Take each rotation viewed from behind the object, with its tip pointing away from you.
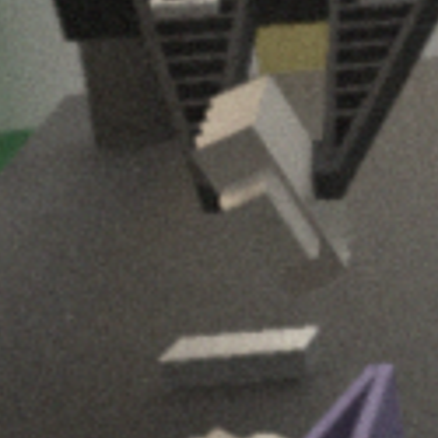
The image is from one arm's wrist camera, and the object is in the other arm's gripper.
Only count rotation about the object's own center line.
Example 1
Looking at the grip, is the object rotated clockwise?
Yes
